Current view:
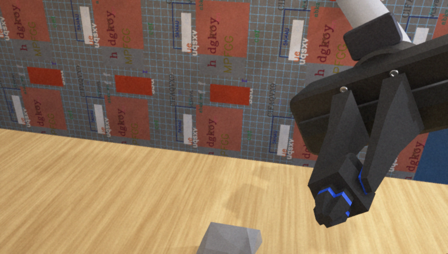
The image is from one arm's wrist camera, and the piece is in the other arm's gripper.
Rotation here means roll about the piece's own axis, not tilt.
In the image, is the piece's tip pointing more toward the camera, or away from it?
toward

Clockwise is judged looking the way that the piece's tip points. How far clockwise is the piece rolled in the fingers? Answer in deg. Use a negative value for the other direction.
16
